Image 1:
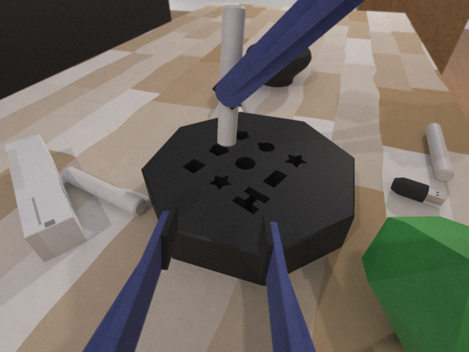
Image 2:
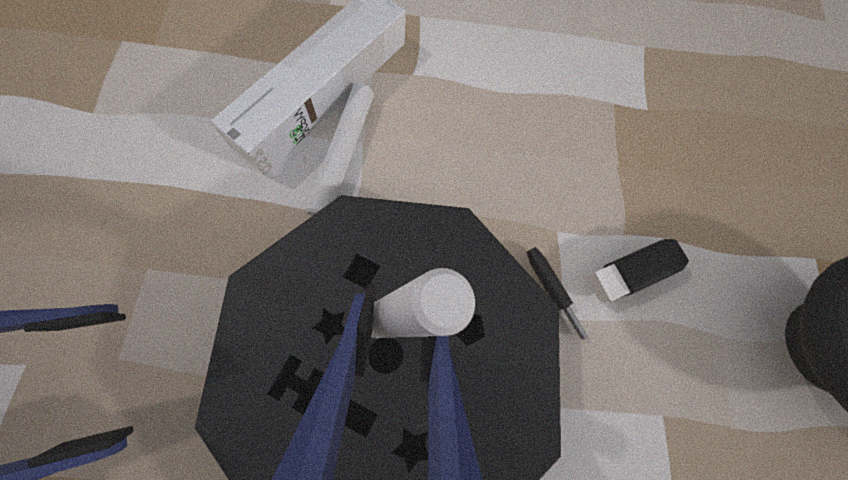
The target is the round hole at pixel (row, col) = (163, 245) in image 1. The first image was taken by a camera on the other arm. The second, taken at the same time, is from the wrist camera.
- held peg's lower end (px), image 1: (226, 144)
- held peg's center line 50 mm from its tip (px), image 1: (230, 67)
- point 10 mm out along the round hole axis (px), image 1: (245, 152)
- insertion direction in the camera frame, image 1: [0.01, 0.76, 0.66]
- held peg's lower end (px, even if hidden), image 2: (376, 320)
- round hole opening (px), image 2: (385, 355)
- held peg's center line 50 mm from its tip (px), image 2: (406, 311)
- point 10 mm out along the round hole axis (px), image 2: (385, 355)
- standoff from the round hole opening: 17.3 mm
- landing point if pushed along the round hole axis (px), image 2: (377, 323)
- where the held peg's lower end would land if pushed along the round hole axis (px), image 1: (227, 163)
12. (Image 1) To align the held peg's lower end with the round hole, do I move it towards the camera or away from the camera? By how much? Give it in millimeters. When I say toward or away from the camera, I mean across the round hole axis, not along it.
away, 0.6 mm
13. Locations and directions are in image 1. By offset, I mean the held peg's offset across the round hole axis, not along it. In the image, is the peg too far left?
Yes
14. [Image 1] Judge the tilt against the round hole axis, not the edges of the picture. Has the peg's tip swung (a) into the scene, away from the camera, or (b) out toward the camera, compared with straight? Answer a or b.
b
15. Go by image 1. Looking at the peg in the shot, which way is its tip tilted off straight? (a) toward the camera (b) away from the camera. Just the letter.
a
